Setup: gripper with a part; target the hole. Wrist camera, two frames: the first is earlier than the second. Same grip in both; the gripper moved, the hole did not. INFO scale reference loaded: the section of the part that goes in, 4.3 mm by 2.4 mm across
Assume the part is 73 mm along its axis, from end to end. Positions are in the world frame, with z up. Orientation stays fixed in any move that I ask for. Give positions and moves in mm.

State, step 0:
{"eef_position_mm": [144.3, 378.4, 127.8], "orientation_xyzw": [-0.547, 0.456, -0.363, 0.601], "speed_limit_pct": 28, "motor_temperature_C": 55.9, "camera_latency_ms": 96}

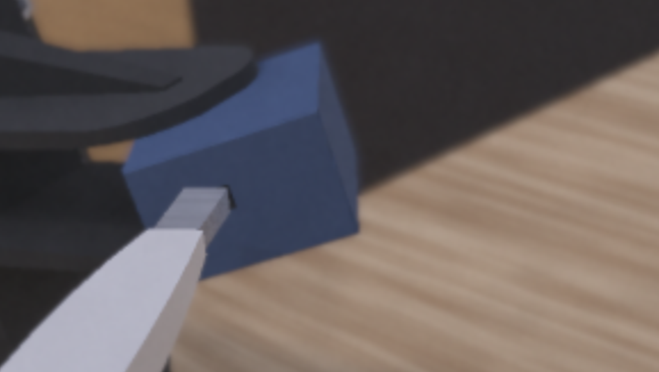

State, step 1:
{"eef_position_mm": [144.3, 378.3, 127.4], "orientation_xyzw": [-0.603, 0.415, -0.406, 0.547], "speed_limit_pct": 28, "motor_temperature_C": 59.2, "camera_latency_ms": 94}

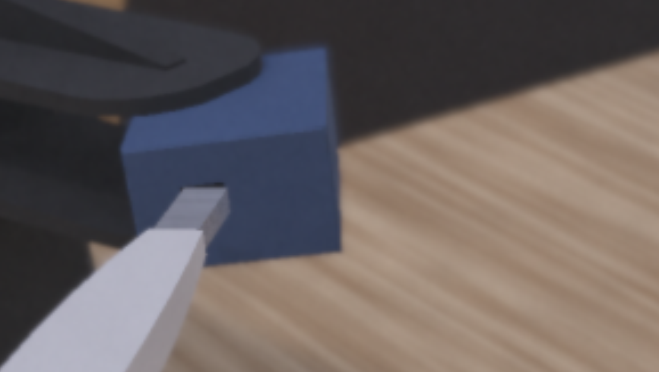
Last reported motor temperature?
59.2 C

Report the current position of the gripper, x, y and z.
[144.3, 378.3, 127.4]

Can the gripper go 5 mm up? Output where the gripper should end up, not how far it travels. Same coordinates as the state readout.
[144.3, 378.3, 132.4]

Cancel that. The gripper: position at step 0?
[144.3, 378.4, 127.8]
